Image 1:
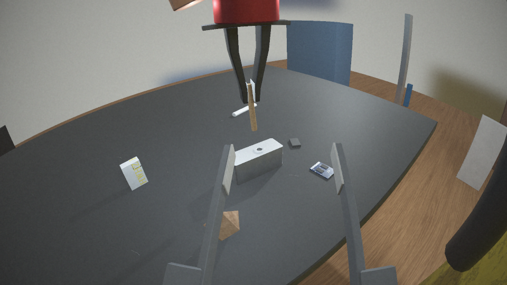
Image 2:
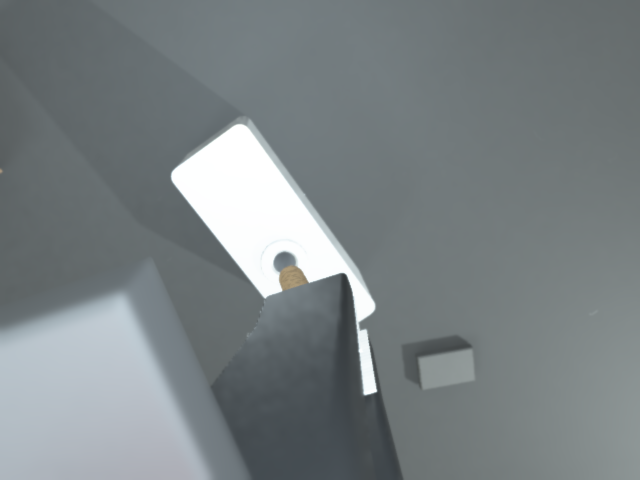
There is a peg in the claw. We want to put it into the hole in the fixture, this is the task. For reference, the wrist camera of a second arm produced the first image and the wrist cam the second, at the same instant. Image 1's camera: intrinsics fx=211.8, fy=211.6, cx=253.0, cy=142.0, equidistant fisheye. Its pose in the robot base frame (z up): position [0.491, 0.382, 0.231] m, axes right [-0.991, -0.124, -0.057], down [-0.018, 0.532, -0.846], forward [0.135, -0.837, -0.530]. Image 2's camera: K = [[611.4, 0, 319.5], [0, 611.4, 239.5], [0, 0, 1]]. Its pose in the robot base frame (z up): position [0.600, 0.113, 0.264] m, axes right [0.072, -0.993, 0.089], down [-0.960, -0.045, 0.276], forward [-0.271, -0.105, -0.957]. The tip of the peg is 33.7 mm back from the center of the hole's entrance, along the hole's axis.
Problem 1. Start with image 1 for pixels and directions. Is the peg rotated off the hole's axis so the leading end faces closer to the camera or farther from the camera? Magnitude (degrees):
5° closer

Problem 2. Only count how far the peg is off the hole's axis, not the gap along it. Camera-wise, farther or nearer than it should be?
Farther

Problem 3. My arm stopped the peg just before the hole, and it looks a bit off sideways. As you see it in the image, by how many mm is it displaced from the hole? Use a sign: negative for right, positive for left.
+6.0 mm

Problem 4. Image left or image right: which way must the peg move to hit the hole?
Image right

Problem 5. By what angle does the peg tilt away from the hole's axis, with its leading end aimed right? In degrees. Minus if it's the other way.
4

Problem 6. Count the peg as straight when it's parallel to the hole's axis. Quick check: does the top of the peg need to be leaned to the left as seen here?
No.
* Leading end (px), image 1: x=254, y=130
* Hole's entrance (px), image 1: x=259, y=148
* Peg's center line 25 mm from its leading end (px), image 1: x=252, y=114
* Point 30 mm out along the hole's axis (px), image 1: x=258, y=132
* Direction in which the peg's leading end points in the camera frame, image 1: [0.12, 0.88, 0.46]
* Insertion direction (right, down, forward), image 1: [0.06, 0.85, 0.53]
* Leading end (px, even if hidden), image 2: x=291, y=278
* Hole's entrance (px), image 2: x=284, y=263
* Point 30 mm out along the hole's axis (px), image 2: x=287, y=291
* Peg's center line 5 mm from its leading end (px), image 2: x=293, y=282
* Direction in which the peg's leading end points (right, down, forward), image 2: [-0.17, -0.21, 0.96]
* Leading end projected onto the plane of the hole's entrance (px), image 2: x=287, y=248
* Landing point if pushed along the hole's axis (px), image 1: x=255, y=148
